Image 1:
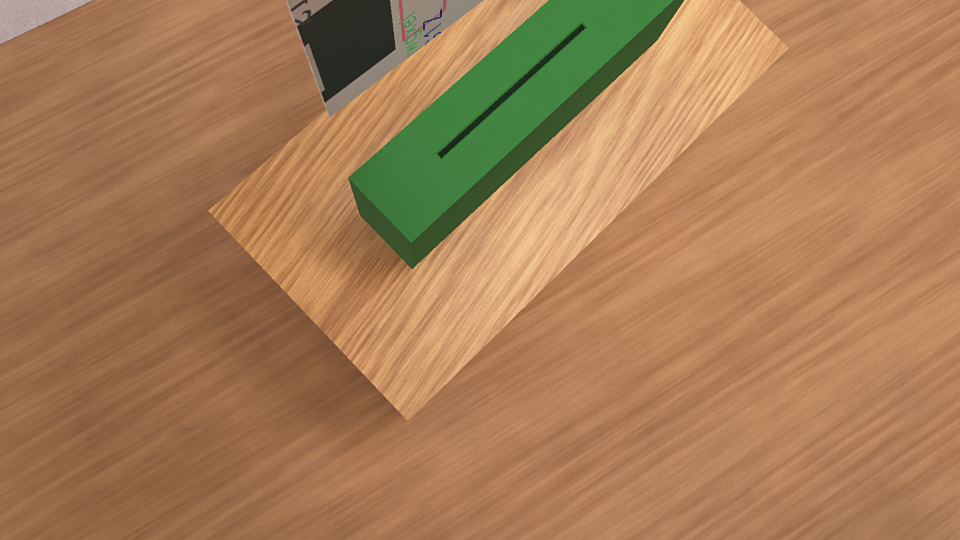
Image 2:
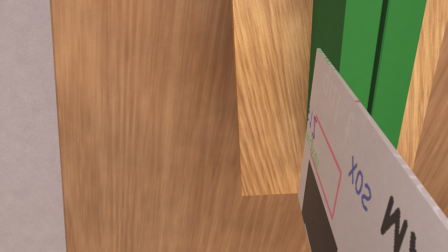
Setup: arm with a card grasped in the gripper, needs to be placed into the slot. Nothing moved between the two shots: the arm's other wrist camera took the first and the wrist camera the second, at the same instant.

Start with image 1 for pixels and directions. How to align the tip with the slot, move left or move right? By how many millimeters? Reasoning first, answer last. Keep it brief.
Tip at (412, 52), slot at (513, 88)
Gap along the axis ≈ 7.7 mm
Pushed straight in, it lands at (412, 65)
Its miss has a component of 102.7 px left
Scale that way ≈ 3.77 px/mm
Offset = 102.7 / 3.77 = 27.2 mm
Answer: 27.2 mm right

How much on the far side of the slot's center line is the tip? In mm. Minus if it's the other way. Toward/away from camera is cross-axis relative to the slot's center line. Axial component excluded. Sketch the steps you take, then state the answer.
Image 1: tip at (412, 52), slot at (513, 88)
Image 2: tip at (307, 130), slot at (375, 73)
Let g be the gap along the axis, d the offset away from image 1's camera, and s the offset to the right in image 1
s ≈ -27.2 mm
In image 1 it looks 0.8 mm out along the axis: 0.41 g + 0.9 d + 0.15 s = 0.8
In image 2 it looks -2.3 mm out along the axis: 0.5 g - 0.85 d + 0.17 s = -2.3
Solving: g = 7.8 mm, d = 1.9 mm
Answer: 1.9

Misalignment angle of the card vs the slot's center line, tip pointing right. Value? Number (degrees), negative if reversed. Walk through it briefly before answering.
Tip at (412, 52)
20 mm back along its center line: (409, 10)
If it were straight, that would be at (412, 12)
The difference has a component of 2.9 px left
At about 4.42 px/mm, that's 2.9 / 4.42 = 0.7 mm
Its back end leans asin(0.7 / 20) = 2° that way, so its tip points right
Answer: 2

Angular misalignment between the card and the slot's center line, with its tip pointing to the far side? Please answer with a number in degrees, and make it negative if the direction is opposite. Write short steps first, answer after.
Tip at (412, 52)
20 mm back along its center line: (409, 10)
If it were straight, that would be at (412, 12)
The difference has a component of 1.8 px to the far side
At about 4.07 px/mm, that's 1.8 / 4.07 = 0.4 mm
Its back end leans asin(0.4 / 20) = 1° that way, so its tip points to the near side
Answer: -1

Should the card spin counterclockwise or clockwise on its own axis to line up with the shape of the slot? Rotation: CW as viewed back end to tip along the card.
counterclockwise
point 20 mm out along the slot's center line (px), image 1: (524, 55)
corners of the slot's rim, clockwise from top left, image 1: (439, 151), (579, 24), (583, 28), (443, 155)
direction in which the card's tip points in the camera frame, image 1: [-0.05, 0.19, 0.98]
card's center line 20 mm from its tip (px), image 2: (320, 165)
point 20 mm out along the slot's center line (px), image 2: (404, 97)
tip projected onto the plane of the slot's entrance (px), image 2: (302, 119)

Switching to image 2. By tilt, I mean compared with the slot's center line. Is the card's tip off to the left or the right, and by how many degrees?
The right, 2°

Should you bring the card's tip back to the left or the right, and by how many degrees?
The left, 2°
